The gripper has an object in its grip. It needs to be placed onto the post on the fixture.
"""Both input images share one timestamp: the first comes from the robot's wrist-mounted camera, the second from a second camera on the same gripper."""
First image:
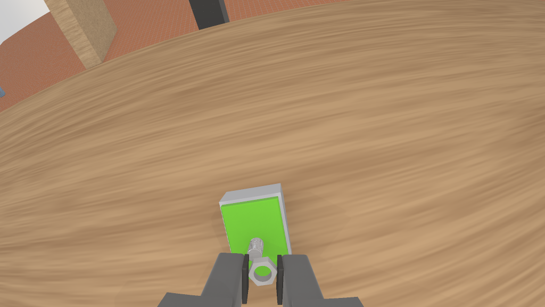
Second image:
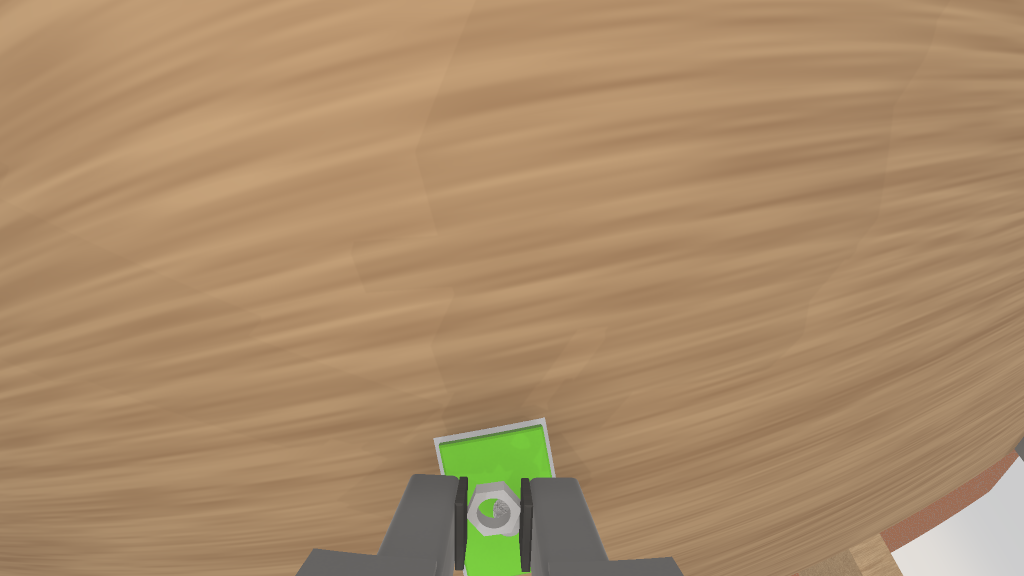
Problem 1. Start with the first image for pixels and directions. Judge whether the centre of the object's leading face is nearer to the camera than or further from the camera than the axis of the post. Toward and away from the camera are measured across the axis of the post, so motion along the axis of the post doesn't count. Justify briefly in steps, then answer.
The first image: leading end at (262, 268), post at (254, 255)
The second image: leading end at (493, 503), post at (509, 524)
Let g be the gap along the axis, d the offset away from the first image's camera, and s the offset to the right in the first image
s ≈ 5.2 mm
In the first image it looks 5.9 mm out along the axis: 0.46 g + 0.89 d - 0.03 s = 5.9
In the second image it looks -6.6 mm out along the axis: 0.35 g - 0.89 d - 0.3 s = -6.6
Solving: g = 1.3 mm, d = 6.2 mm
So: further
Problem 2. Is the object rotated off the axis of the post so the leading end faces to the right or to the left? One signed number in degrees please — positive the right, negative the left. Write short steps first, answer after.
Leading end at (262, 268)
10 mm back along its center line: (262, 276)
If it were straight, that would be at (261, 278)
The difference has a component of 0.7 px to the right
At about 2.07 px/mm, that's 0.7 / 2.07 = 0.3 mm
Its tail end leans asin(0.3 / 10) = 2° that way, so its leading end points to the left
So: -2
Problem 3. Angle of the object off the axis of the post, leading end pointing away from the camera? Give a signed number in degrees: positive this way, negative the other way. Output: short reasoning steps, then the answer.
Leading end at (262, 268)
10 mm back along its center line: (262, 276)
If it were straight, that would be at (261, 278)
The difference has a component of 1.9 px nearer to the camera
At about 1.72 px/mm, that's 1.9 / 1.72 = 1.1 mm
Its tail end leans asin(1.1 / 10) = 6° that way, so its leading end points further from the camera
So: 6
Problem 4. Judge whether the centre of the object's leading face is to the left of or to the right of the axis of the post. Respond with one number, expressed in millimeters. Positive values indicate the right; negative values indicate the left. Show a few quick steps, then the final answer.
Leading end at (262, 268), post at (254, 255)
Gap along the axis ≈ 1.3 mm
Pushed straight on, it lands at (263, 267)
Its miss has a component of 10.1 px to the right
Scale that way ≈ 1.94 px/mm
Offset = 10.1 / 1.94 = 5.2 mm
So: 5.2
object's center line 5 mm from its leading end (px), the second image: (493, 510)
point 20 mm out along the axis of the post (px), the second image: (514, 551)
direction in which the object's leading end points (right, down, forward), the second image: [-0.02, -0.02, 1.00]
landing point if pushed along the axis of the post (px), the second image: (493, 502)
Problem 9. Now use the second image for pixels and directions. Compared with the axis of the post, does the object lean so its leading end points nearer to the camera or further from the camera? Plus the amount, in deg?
nearer, 5°
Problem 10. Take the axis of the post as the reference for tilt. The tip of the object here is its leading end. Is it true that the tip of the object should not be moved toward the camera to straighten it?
Yes
